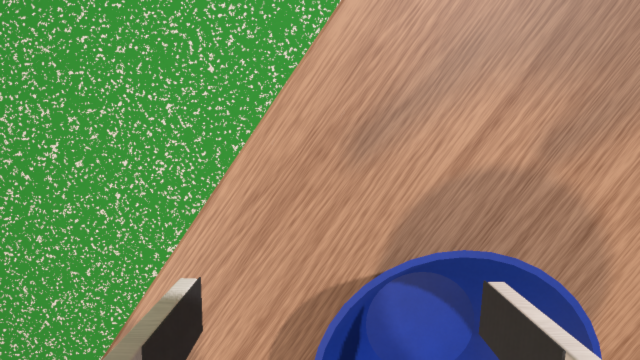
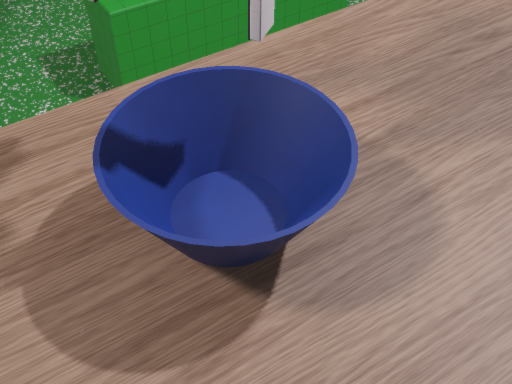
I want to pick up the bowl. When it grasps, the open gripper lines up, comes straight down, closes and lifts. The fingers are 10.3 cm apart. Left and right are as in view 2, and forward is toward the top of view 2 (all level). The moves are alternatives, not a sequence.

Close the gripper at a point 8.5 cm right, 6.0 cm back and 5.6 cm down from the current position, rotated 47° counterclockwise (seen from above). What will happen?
It swings in the fingers, since they grip too far from its center of mass.

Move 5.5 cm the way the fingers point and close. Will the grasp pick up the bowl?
No

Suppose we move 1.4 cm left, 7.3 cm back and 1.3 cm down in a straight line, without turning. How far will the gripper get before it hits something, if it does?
All the way
